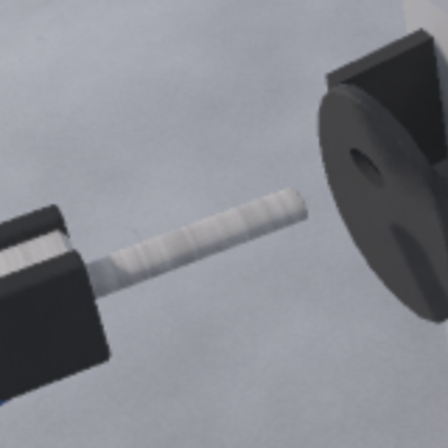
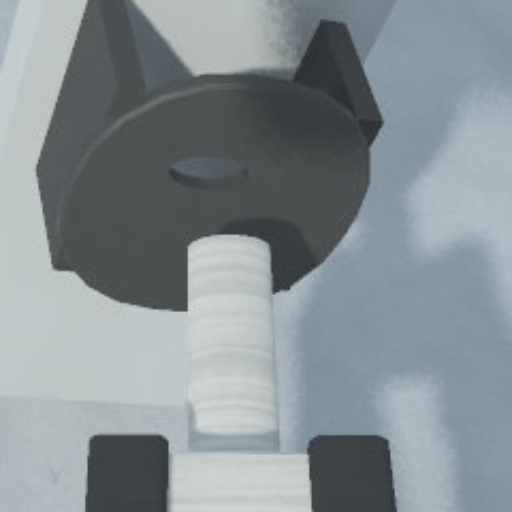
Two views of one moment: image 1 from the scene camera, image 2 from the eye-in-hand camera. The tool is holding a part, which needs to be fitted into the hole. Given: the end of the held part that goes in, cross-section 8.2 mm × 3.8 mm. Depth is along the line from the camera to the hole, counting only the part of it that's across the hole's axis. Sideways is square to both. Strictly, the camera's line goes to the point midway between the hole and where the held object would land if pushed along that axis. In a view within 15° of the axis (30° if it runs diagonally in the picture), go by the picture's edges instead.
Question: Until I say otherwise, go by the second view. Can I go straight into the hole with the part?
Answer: Not yet. Tilt the part's back end 10 deg to the right and 5 deg further from the camera, pivoting on its tip. Twist it 18 deg clockwise, as seen from its back end. Then slide it straight in.
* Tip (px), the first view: x=300, y=202
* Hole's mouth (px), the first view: x=367, y=168
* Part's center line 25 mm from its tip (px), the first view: x=115, y=272
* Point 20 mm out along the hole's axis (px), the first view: x=237, y=236
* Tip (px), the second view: x=228, y=247
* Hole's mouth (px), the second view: x=209, y=173
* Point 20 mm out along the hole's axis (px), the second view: x=249, y=320
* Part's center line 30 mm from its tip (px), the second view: x=235, y=493
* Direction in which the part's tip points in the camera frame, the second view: [0.03, -0.81, 0.58]
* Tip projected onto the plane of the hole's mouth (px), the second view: x=208, y=173
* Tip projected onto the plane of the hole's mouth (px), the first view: x=367, y=167
